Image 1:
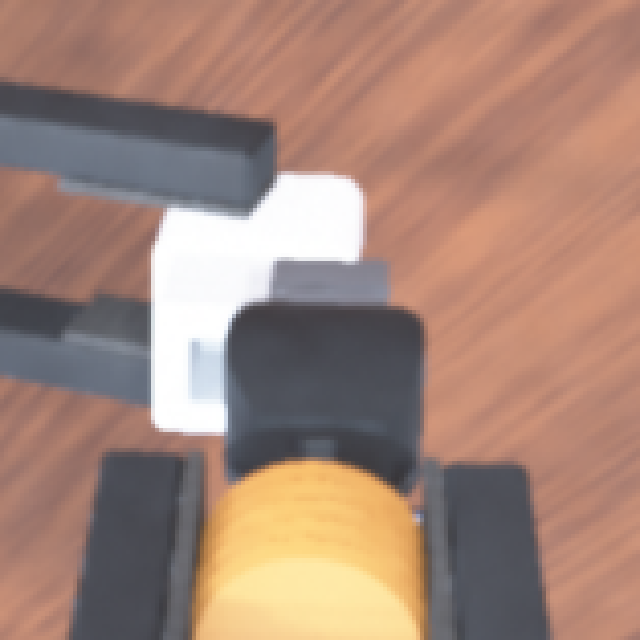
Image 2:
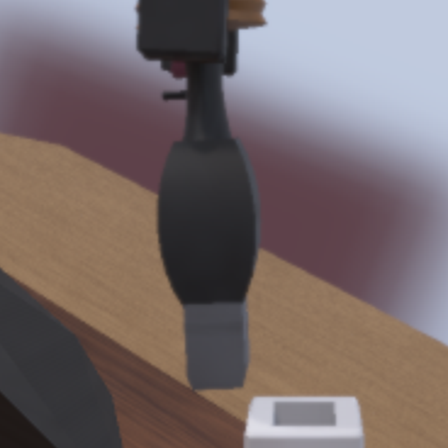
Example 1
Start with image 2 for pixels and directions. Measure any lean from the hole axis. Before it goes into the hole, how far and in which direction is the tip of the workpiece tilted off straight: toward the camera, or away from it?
2° toward the camera
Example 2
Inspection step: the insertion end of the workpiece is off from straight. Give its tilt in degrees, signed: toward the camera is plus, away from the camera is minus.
2°
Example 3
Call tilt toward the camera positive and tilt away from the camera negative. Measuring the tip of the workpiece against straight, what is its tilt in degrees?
+2°
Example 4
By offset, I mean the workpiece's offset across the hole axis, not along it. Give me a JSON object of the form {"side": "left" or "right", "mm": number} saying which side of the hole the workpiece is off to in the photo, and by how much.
{"side": "left", "mm": 10.0}
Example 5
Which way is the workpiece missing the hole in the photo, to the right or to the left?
It's missing it to the left.
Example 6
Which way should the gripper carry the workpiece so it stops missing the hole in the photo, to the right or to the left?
It should carry it to the right.
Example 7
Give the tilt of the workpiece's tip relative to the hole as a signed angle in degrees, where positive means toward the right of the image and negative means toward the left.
+2°
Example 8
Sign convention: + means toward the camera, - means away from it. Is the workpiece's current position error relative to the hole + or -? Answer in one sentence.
The error is -.
